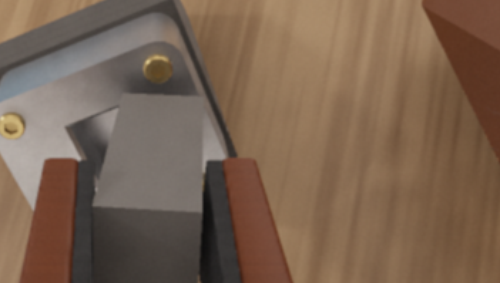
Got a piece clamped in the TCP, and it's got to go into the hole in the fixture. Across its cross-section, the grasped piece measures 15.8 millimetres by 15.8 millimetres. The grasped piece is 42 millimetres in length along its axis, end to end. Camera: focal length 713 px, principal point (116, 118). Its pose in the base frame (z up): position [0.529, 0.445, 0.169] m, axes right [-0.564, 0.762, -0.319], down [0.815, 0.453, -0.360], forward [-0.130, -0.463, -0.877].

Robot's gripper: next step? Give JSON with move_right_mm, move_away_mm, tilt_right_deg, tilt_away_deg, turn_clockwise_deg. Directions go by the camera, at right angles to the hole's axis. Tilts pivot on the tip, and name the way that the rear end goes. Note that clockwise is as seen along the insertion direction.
{"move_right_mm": -8.7, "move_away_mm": 6.2, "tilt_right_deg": 6, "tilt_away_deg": 2, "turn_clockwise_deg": -23}
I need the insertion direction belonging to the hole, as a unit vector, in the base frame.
[-0.49, -0.60, -0.63]
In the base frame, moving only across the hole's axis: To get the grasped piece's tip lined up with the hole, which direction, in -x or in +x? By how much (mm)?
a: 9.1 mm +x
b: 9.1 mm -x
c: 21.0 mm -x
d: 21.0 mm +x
a
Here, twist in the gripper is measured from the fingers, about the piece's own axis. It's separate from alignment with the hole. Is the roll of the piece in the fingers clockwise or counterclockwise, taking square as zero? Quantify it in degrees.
0°
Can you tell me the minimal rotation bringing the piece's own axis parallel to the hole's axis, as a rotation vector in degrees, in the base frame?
[-4, 0, 4]
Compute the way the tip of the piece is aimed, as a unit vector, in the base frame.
[-0.52, -0.52, -0.67]
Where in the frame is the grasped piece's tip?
(161, 131)
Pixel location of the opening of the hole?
(120, 146)
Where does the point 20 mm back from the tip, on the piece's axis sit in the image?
(155, 180)
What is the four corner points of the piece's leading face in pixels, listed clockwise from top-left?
(122, 93), (203, 96), (199, 167), (122, 163)
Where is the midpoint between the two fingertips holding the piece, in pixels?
(148, 205)
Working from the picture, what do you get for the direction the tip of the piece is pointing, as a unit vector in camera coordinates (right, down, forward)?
[0.11, -0.42, 0.90]
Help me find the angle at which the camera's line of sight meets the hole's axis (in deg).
29
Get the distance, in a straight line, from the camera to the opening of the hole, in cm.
15.1 cm
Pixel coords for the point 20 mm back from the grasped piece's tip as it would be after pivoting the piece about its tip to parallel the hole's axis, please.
(166, 183)
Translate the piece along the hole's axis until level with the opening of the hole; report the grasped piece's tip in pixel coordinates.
(160, 118)
